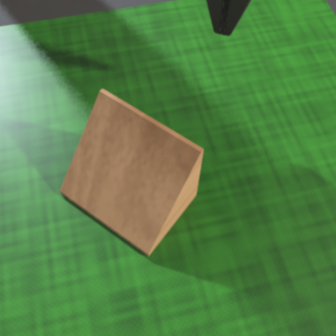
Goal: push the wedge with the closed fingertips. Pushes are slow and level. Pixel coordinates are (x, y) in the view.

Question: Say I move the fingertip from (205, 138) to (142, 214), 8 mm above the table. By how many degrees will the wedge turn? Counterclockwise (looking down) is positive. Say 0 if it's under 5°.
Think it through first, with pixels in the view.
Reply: In the view, it goes mostly down.
The center of mass is at (134, 171). Projected to the push's height, it's at (135, 178).
The push's line passes right of the center of mass.
Pushing down, right of the center of mass, turns it clockwise.
Answer: -52
